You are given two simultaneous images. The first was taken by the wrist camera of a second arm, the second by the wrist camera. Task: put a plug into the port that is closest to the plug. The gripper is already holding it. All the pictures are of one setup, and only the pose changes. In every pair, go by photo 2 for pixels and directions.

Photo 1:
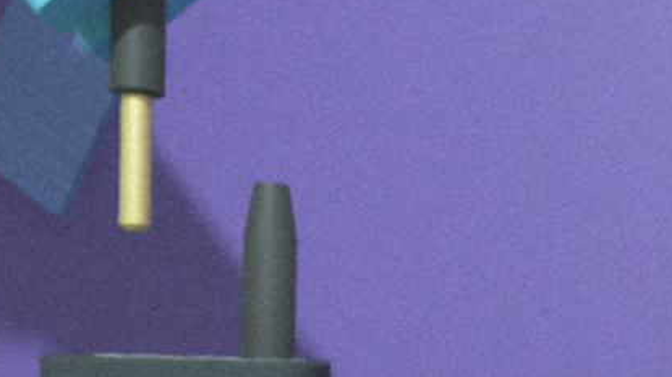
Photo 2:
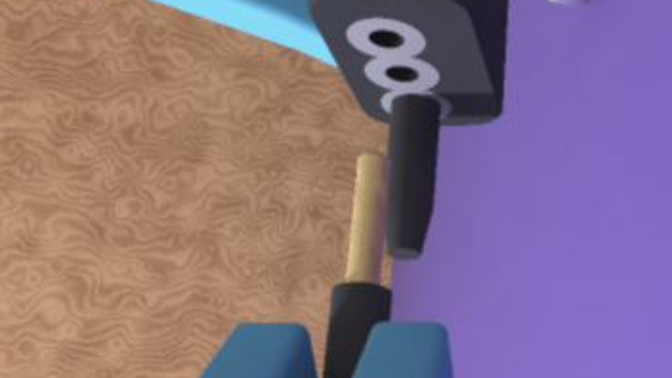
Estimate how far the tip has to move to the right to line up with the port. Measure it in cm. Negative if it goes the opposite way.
0.00

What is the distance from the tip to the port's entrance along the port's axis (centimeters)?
1.68 cm

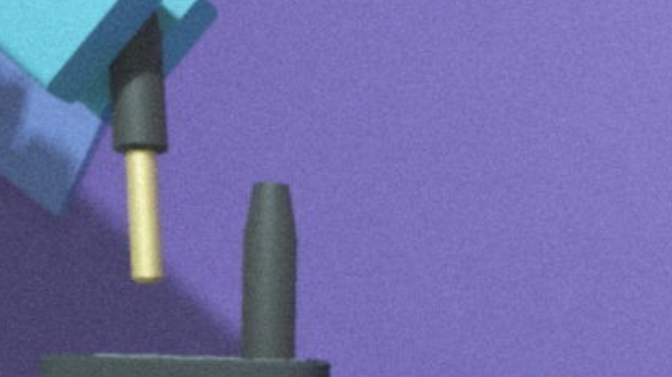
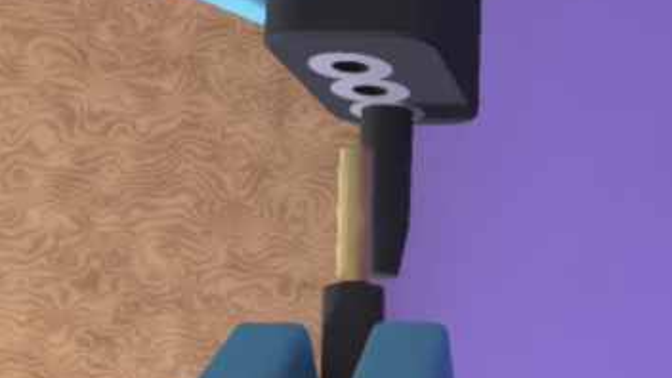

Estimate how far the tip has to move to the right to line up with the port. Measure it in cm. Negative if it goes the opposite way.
-0.11

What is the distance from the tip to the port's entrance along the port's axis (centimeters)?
0.98 cm
